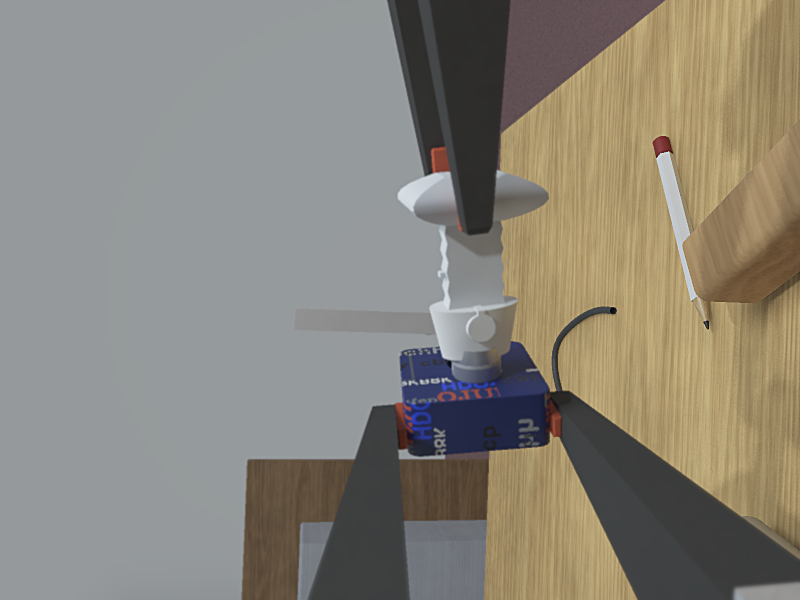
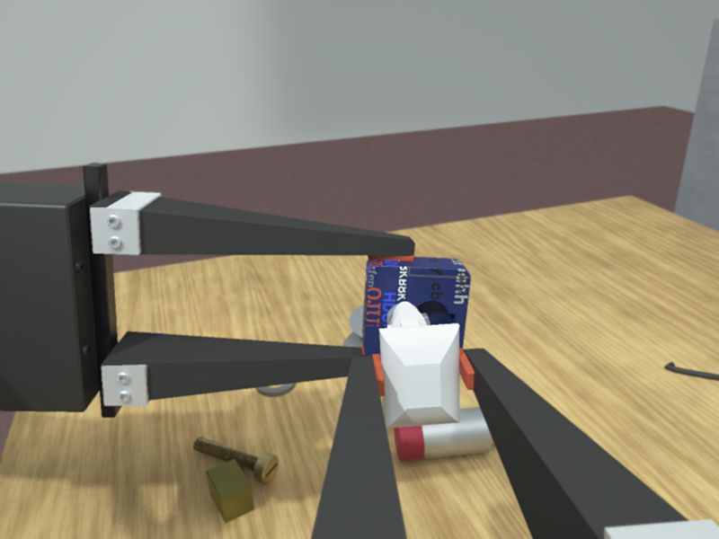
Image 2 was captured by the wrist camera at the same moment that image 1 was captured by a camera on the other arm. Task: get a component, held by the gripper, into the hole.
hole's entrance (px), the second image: (431, 319)
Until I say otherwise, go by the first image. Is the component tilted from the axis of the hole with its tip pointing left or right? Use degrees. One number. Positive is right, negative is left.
0
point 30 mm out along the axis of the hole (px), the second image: (444, 350)
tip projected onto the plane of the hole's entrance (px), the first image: (476, 375)
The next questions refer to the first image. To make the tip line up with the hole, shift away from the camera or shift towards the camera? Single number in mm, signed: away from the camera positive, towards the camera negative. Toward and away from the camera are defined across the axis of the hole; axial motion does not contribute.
11.3
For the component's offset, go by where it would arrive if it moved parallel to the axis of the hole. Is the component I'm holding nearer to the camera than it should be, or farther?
It's nearer than it should be.
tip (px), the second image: (403, 318)
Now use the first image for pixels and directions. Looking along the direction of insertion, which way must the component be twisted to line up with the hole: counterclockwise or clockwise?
clockwise
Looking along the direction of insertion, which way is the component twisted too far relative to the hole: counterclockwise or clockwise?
counterclockwise
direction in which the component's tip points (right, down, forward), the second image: [-0.04, -0.28, 0.96]
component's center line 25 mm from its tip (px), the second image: (411, 343)
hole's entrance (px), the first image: (471, 360)
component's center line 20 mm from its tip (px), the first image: (474, 307)
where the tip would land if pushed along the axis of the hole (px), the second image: (403, 318)
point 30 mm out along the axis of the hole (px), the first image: (467, 265)
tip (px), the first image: (476, 373)
